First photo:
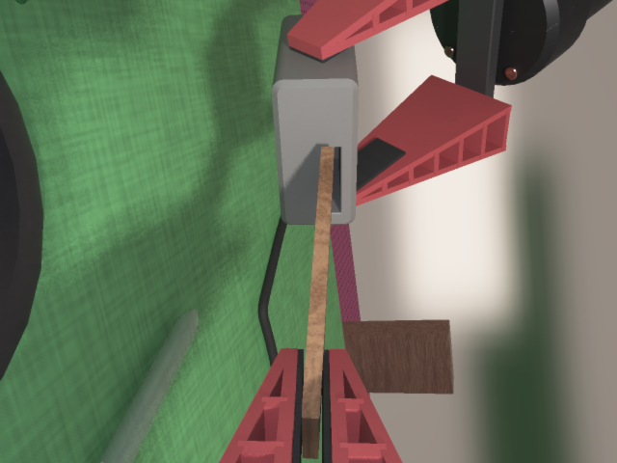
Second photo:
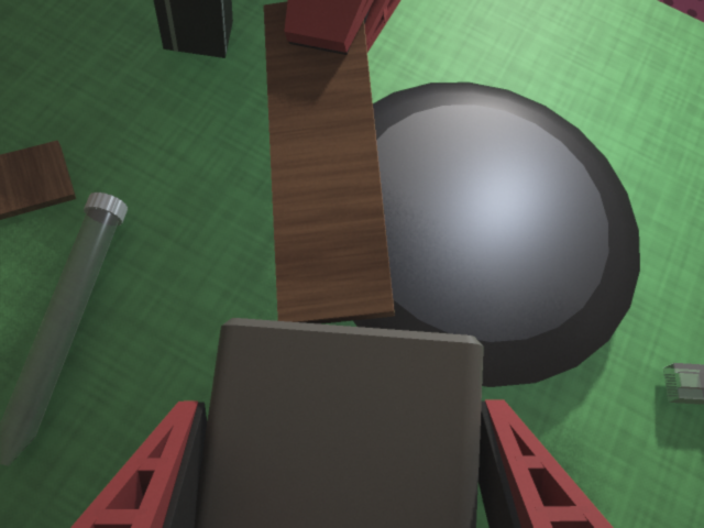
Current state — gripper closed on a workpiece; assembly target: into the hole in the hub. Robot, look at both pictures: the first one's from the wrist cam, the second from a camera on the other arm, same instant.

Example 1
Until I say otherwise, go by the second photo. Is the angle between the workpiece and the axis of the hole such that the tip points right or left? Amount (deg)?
right, 10°

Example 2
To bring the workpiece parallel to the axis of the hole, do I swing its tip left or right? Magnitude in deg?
left, 10°

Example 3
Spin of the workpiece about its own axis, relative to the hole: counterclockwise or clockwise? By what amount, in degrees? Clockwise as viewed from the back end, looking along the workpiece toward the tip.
clockwise, 2°

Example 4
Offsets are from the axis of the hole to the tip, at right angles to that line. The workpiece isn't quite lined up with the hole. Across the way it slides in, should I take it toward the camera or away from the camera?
toward

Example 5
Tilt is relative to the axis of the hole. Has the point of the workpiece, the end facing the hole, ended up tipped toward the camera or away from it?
Toward the camera
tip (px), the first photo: (326, 175)
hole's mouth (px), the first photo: (333, 182)
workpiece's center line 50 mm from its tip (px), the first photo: (317, 330)
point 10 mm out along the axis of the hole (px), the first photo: (333, 202)
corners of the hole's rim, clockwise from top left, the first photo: (325, 147), (341, 147), (340, 213), (326, 213)
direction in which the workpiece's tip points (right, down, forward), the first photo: [0.06, -0.77, 0.64]
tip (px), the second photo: (336, 320)
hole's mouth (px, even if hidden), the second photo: (315, 328)
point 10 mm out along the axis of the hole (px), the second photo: (320, 277)
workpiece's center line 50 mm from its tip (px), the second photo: (319, 96)
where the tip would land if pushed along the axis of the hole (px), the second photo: (335, 331)
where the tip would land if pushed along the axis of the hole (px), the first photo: (326, 171)

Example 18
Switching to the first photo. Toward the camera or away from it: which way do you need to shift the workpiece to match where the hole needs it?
Away

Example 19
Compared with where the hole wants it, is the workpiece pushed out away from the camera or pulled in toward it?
Pulled in
